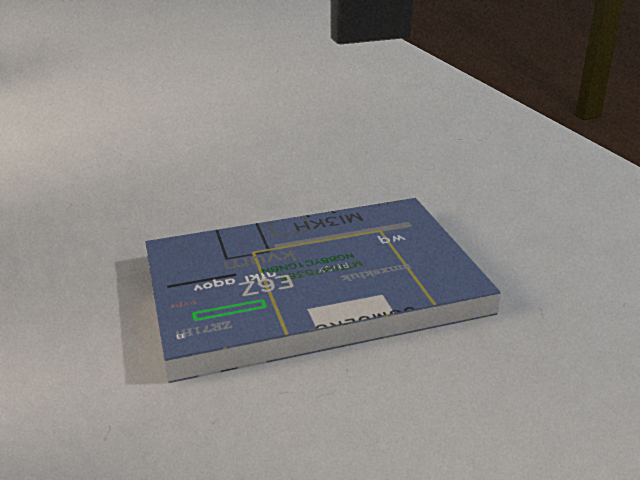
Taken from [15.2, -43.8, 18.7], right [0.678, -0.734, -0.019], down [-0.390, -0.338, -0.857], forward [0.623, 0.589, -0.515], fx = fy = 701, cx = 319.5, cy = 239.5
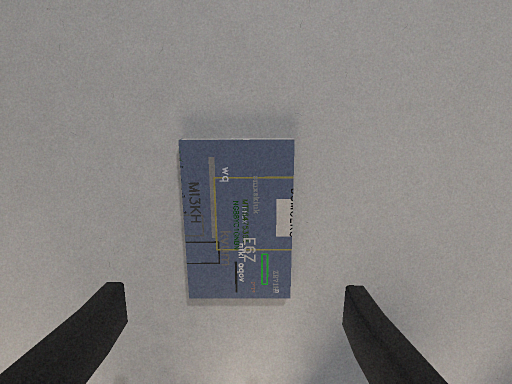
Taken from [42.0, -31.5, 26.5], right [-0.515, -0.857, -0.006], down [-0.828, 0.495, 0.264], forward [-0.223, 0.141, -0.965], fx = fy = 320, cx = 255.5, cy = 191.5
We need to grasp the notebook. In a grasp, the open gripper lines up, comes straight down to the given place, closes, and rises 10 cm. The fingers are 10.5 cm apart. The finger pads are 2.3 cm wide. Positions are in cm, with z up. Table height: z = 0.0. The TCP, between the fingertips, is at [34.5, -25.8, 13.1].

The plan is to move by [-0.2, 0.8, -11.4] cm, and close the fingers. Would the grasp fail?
Yes.
